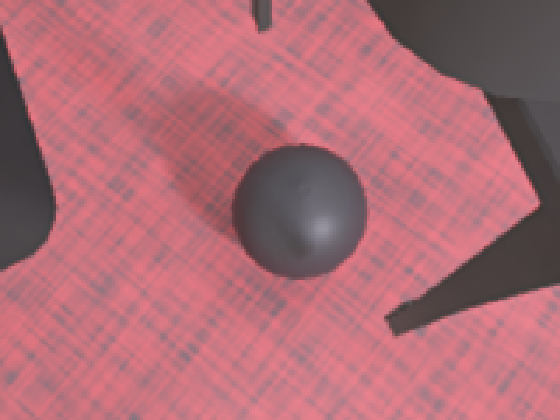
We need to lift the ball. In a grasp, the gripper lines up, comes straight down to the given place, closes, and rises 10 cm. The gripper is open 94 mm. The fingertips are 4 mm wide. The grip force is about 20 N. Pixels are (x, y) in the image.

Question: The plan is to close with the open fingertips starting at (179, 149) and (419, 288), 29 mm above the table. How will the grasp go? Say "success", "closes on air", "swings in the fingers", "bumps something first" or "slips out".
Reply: success
